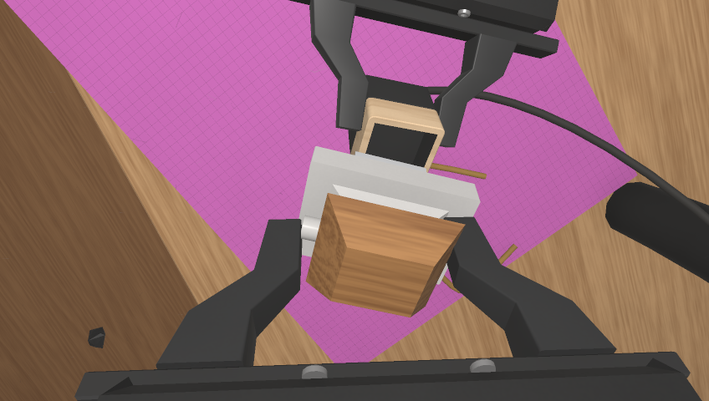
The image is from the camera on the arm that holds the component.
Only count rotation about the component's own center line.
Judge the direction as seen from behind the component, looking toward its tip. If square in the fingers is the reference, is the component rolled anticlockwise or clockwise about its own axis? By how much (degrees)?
Clockwise, 12 deg
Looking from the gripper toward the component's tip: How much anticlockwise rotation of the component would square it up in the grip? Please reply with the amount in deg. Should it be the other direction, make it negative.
12
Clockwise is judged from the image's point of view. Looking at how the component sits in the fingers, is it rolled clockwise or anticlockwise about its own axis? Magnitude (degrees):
Clockwise, 12 deg
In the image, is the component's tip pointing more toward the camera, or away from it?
Away
